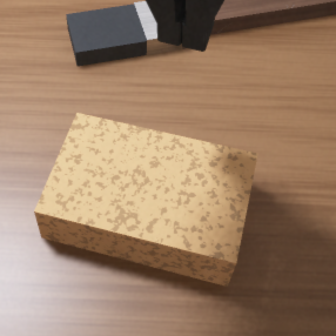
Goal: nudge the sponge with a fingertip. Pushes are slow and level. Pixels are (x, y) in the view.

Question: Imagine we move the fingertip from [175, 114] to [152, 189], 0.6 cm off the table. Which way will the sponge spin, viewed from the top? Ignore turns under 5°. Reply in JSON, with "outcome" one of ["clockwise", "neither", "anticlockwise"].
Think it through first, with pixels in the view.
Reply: In the view, it goes mostly down.
The center of mass is at [148, 195]. Projected to the push's height, it's at [148, 203].
The push's line passes through the center of mass.
Pushing down, through the center of mass, slides it with almost no turn.
Answer: {"outcome": "neither"}
